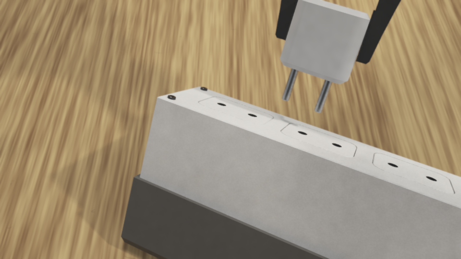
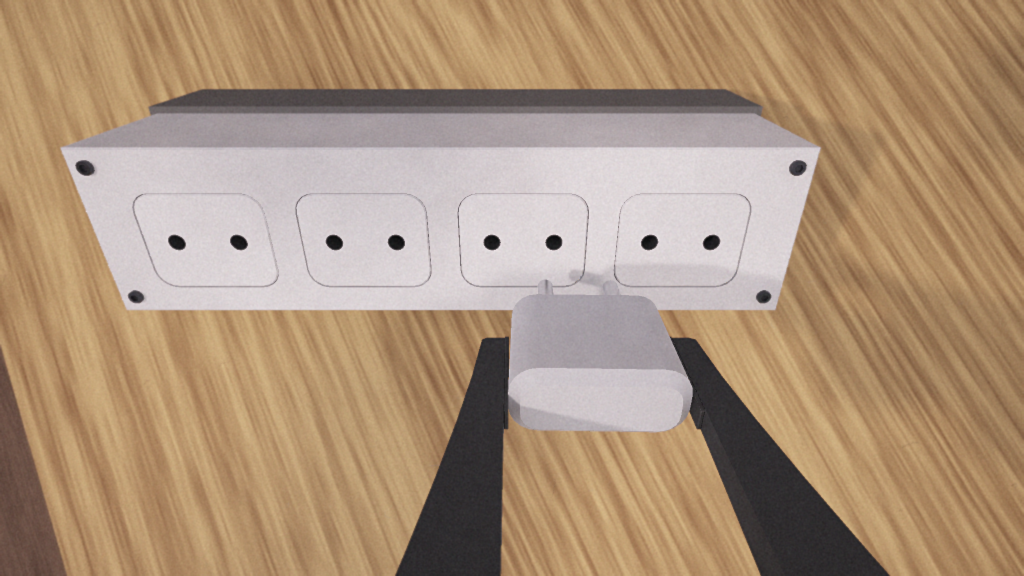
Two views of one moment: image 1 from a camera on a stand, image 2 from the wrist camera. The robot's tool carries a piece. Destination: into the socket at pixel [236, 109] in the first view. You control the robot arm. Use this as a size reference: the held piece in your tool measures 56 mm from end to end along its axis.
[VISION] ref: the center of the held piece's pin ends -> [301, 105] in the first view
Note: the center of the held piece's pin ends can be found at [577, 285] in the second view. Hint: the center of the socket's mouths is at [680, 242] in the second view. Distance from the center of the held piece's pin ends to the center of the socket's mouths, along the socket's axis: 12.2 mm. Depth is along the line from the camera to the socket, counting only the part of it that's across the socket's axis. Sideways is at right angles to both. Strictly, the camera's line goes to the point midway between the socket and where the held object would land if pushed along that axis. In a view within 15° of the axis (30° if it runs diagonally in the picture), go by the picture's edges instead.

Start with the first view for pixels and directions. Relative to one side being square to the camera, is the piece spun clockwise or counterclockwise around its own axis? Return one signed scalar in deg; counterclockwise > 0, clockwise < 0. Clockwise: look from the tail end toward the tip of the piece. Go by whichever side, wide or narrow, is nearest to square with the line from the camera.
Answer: -8
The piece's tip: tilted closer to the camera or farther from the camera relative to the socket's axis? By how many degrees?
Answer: Farther, 3°
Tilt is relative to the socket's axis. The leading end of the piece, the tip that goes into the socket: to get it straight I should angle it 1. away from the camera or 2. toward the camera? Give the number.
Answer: 2
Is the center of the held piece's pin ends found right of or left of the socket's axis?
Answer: Right
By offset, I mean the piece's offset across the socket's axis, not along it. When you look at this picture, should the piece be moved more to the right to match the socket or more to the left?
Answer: left
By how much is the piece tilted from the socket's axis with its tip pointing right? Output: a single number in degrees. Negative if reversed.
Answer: -1
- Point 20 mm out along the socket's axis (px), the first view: [246, 75]
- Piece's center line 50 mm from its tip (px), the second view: [597, 391]
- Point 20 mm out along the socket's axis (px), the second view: [700, 272]
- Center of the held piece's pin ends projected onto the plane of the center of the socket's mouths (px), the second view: [573, 267]
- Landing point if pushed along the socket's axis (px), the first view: [294, 126]
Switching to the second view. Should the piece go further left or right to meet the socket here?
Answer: right
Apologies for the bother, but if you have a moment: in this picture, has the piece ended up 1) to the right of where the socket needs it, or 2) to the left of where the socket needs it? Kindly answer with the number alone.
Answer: 2
